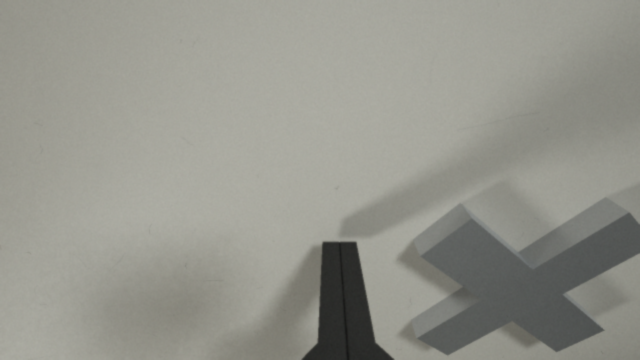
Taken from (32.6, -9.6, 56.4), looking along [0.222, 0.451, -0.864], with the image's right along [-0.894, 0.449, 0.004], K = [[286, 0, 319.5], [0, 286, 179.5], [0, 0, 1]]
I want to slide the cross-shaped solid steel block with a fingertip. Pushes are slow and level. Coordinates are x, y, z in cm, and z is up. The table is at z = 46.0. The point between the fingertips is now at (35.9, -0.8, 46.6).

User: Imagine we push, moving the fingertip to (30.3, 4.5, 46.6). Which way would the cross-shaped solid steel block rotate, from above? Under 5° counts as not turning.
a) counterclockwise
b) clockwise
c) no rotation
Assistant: b

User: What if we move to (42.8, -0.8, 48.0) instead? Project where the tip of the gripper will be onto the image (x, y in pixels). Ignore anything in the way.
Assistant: (209, 318)
